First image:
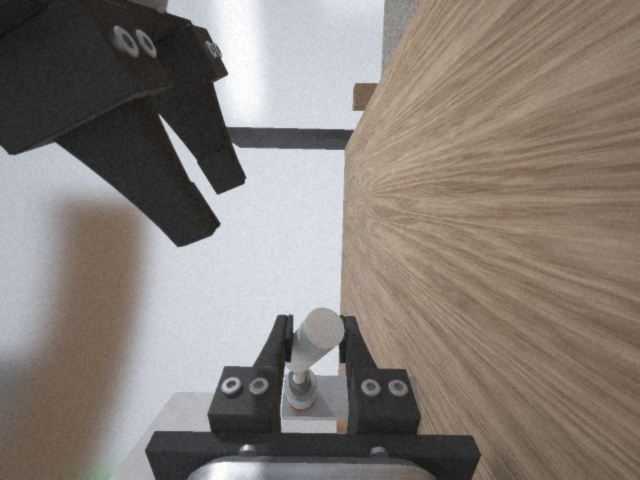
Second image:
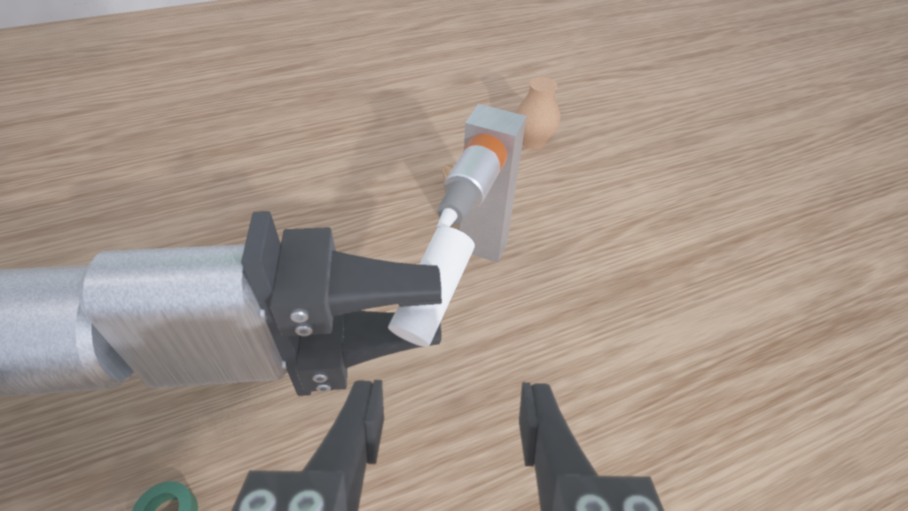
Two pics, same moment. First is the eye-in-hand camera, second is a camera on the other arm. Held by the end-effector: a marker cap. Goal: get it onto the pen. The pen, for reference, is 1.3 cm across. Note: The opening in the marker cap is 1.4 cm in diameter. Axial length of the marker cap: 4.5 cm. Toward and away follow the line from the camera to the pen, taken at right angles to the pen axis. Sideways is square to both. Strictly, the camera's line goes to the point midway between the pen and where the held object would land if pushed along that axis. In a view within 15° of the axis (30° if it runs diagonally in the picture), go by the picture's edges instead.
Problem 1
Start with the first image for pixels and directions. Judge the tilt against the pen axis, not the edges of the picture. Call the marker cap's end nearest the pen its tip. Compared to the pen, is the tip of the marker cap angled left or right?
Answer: Left.

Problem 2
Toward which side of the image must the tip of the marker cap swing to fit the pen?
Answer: Right

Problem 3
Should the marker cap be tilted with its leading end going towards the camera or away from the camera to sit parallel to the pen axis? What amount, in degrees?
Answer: 5° towards

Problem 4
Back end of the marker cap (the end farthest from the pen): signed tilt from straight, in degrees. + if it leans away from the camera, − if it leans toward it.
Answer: -5°

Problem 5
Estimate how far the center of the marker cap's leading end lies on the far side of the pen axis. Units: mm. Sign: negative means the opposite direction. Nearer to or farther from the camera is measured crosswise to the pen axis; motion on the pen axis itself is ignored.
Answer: 7.8
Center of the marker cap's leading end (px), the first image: (297, 355)
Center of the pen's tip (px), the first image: (298, 372)
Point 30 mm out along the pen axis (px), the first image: (295, 354)
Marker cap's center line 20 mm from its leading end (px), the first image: (308, 344)
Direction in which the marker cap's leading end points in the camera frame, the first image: [-0.31, 0.55, 0.77]
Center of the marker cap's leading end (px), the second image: (455, 238)
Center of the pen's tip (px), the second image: (440, 229)
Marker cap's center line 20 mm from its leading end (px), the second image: (435, 280)
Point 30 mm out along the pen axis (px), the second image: (409, 281)
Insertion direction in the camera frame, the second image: [0.37, -0.68, 0.63]
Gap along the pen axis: 2.5 mm
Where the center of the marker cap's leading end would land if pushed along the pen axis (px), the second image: (457, 234)
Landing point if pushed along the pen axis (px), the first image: (297, 356)

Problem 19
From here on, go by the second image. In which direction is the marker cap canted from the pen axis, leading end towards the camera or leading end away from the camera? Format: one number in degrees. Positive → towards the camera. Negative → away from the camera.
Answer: 16

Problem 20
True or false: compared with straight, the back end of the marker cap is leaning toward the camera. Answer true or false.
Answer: false
